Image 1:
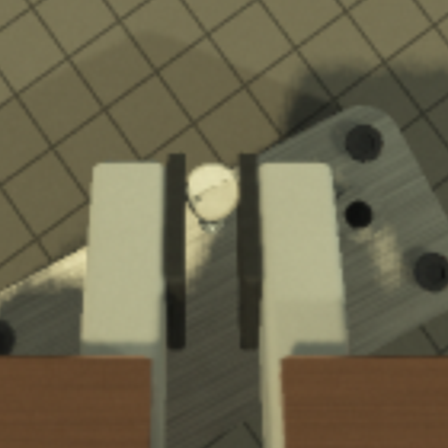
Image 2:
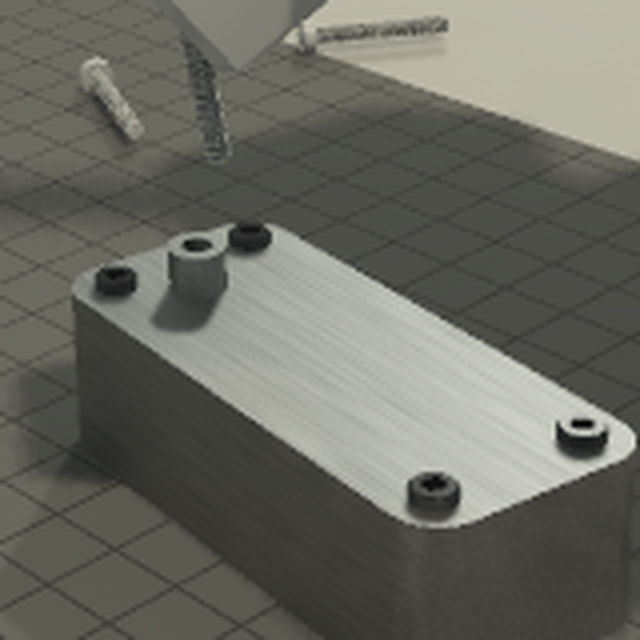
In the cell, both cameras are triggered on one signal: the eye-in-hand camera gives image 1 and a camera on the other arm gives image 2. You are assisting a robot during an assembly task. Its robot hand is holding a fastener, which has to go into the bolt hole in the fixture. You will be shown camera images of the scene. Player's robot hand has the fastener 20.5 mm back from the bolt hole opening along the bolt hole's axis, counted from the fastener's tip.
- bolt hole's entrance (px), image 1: (358, 215)
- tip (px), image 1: (210, 221)
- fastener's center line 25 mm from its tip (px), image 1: (212, 191)
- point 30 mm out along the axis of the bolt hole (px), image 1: (391, 223)
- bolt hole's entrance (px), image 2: (197, 245)
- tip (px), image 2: (219, 159)
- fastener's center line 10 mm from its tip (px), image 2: (202, 77)
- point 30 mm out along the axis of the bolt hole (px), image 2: (189, 13)
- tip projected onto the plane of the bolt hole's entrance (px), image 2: (223, 325)
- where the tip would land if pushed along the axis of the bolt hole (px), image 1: (208, 216)

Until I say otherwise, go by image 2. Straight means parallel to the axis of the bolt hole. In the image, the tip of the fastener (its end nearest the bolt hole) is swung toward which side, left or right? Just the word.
right

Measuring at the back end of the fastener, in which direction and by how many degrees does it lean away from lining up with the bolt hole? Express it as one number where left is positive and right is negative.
+9.1°

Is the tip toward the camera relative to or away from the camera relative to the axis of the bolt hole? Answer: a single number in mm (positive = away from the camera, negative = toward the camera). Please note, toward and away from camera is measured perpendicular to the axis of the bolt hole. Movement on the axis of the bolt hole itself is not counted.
-20

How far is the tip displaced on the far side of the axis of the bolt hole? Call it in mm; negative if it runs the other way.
-20

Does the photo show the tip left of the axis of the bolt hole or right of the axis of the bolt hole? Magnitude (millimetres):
right, 3 mm

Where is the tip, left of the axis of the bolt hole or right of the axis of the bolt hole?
right
